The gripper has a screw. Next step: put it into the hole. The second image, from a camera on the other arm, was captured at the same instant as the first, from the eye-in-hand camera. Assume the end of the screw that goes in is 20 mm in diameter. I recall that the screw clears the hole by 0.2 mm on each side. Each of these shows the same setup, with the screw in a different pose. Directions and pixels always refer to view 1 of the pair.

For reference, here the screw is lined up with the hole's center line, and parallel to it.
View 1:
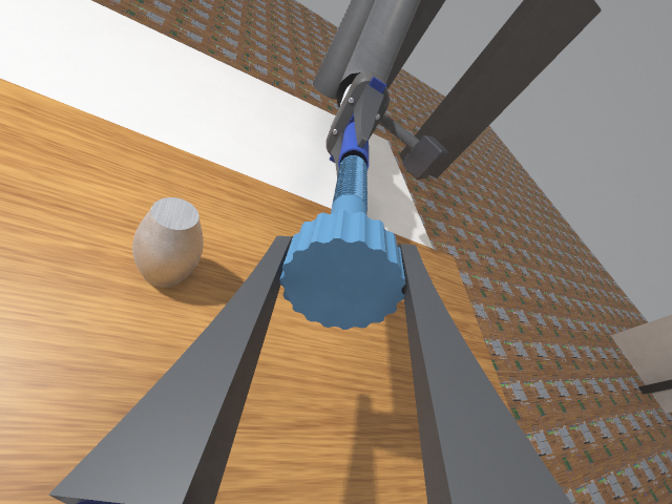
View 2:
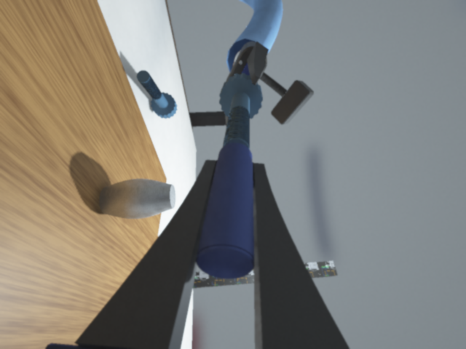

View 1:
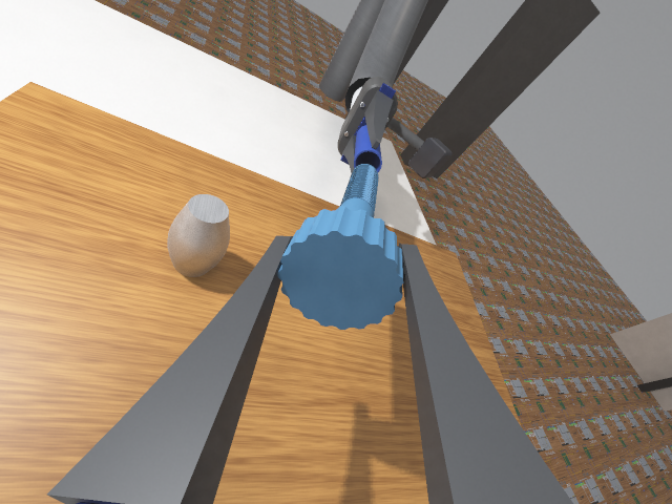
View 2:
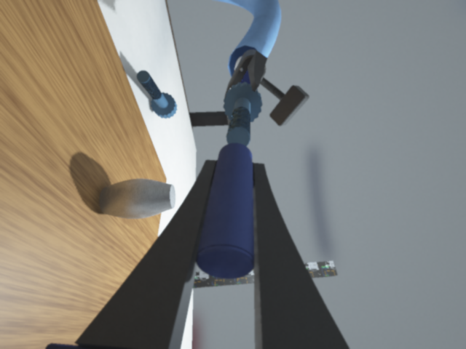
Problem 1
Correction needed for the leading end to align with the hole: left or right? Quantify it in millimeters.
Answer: 2 mm right

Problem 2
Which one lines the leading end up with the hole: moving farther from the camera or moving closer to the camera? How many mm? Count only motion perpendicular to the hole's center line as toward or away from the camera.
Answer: 2 mm farther

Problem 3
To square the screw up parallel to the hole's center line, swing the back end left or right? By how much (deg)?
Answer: 4.4° right

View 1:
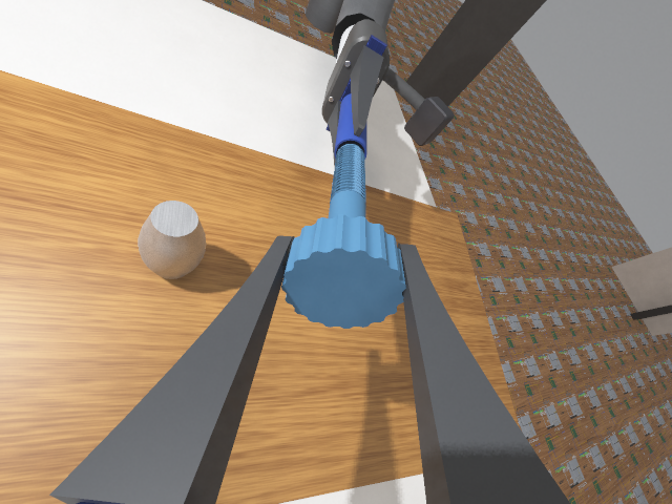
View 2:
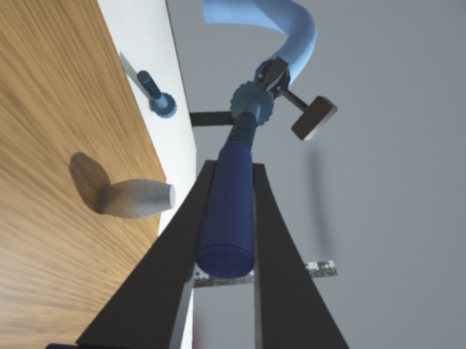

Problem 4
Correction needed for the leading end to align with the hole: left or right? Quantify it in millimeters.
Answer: 0 mm

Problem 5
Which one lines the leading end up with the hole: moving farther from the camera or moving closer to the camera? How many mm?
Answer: 0 mm

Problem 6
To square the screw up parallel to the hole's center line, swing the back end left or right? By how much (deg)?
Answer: 0.4° left
